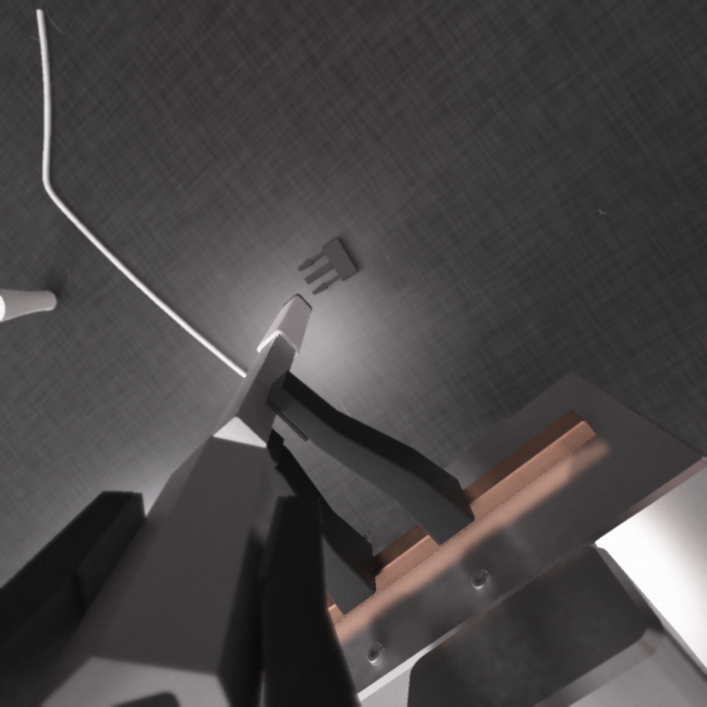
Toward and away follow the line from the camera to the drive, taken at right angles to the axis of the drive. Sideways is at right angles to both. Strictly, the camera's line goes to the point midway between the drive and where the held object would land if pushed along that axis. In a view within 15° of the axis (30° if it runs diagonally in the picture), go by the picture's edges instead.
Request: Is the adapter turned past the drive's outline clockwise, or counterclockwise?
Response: clockwise

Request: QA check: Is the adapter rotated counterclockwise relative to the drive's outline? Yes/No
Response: No

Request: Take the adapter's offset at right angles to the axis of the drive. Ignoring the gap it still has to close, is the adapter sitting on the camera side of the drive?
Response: Yes

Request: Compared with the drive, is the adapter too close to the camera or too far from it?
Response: Too close

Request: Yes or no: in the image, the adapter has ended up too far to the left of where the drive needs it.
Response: No

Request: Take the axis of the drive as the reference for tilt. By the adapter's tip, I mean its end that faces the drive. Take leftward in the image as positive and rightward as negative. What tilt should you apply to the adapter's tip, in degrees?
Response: -2°

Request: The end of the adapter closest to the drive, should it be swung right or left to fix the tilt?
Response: It should be swung right.

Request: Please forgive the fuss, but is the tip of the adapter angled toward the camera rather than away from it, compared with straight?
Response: No
